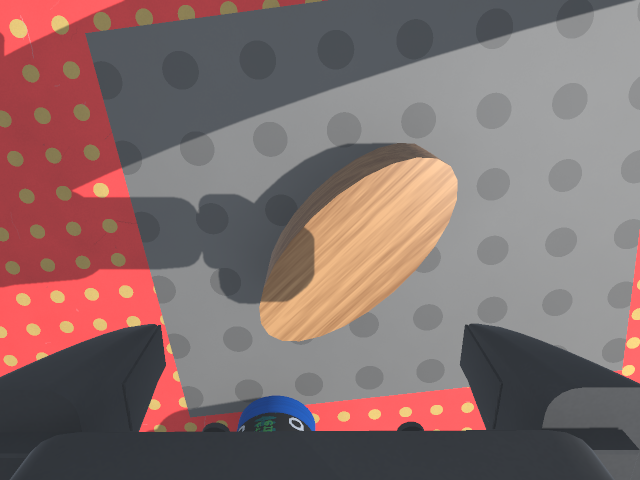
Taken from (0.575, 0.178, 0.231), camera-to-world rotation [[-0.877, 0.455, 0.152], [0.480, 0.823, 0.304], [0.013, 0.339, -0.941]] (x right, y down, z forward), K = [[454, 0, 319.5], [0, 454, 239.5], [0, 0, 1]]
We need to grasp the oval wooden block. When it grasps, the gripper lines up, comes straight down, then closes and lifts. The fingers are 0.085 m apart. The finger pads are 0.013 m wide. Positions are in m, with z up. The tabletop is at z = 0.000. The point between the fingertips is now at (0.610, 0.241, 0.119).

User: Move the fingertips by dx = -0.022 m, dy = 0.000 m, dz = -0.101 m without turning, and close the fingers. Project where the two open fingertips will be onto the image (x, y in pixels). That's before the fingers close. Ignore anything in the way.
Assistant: (267, 210) and (441, 211)

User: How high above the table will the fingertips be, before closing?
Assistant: 0.019 m

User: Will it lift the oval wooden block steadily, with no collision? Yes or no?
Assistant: Yes

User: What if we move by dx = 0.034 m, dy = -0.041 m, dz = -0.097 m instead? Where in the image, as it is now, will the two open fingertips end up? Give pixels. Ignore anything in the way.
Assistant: (117, 193) and (299, 194)

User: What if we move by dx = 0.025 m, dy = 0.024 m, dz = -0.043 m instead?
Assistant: (179, 357) and (393, 357)

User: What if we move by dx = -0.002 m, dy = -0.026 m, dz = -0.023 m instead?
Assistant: (144, 238) and (414, 238)
